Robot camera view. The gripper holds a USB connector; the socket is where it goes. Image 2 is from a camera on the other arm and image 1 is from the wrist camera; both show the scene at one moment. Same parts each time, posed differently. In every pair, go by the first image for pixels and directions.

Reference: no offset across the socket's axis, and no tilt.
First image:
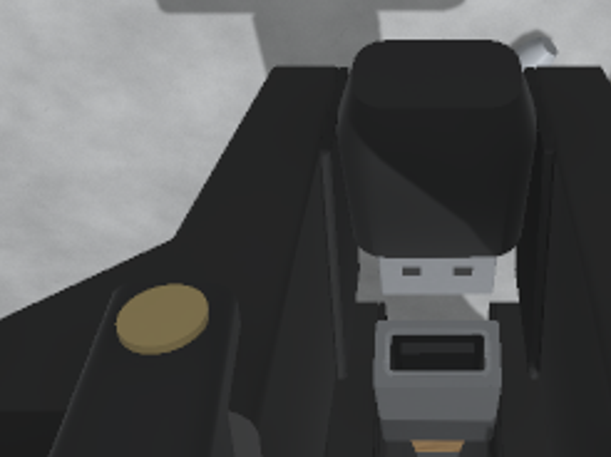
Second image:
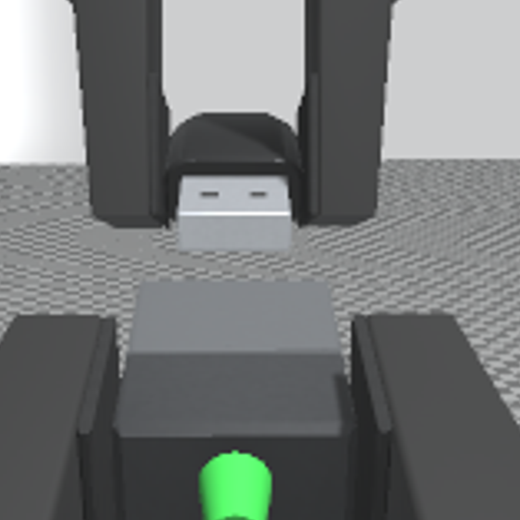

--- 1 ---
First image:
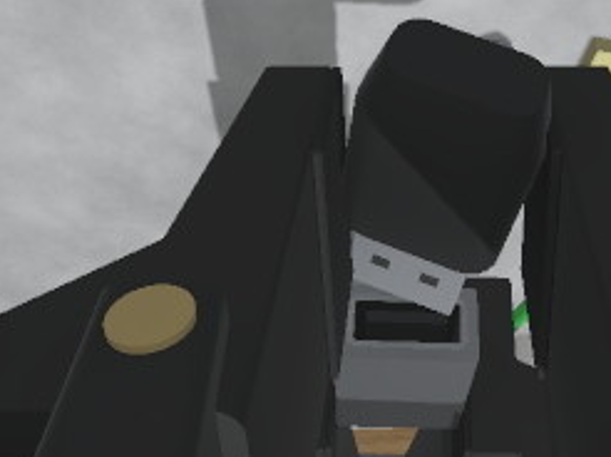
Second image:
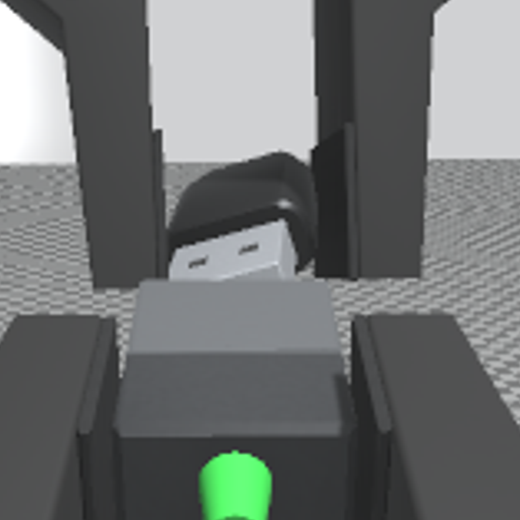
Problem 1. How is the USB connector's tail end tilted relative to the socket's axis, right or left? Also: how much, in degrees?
Right, 5°
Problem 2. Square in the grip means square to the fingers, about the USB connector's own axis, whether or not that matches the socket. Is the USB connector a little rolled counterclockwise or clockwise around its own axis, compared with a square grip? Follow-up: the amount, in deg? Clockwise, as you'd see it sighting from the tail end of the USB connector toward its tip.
Clockwise, 18°
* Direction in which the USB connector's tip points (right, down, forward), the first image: [-0.17, 0.66, 0.73]

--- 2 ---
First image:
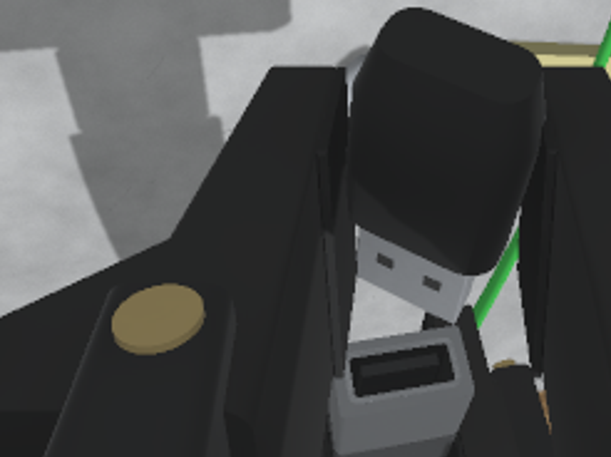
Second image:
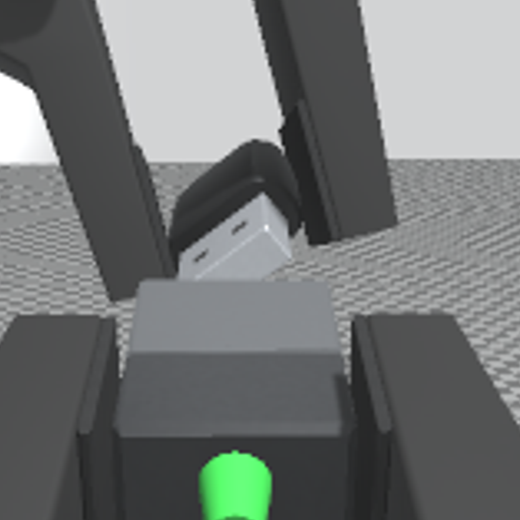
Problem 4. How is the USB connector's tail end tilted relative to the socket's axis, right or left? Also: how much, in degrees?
Left, 1°
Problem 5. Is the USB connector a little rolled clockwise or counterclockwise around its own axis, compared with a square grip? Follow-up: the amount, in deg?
Clockwise, 25°
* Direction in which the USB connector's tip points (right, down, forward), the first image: [-0.12, 0.70, 0.70]
